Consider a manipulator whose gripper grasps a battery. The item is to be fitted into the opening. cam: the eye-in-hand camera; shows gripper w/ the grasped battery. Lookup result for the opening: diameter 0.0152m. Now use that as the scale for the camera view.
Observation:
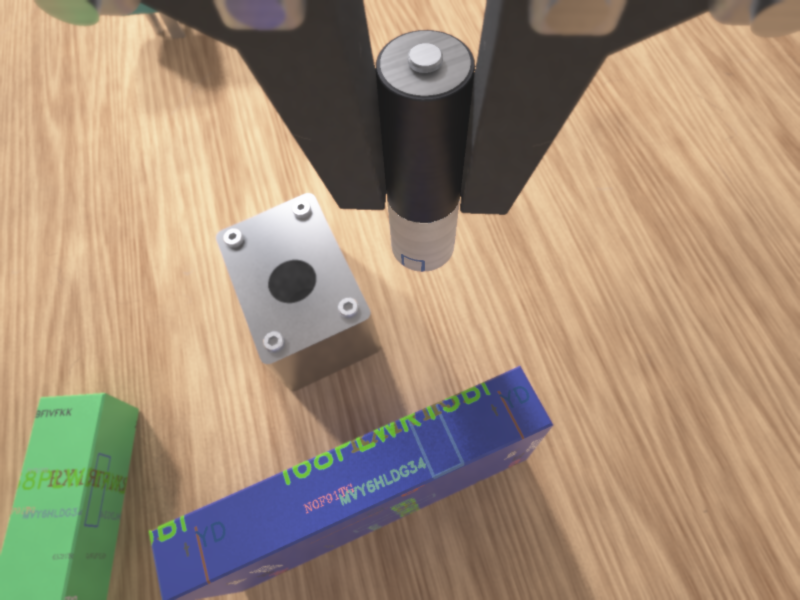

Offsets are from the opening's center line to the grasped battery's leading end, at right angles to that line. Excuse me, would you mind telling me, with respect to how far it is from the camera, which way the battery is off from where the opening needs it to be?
Too near the camera
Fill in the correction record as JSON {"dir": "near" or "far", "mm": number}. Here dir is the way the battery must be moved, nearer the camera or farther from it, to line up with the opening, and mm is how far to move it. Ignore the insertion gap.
{"dir": "far", "mm": 26}
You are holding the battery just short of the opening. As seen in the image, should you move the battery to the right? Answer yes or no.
No
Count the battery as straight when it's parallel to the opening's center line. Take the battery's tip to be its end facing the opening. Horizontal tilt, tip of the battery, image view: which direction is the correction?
Right
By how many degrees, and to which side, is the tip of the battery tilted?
3° to the left
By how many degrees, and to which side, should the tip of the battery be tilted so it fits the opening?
3° to the right
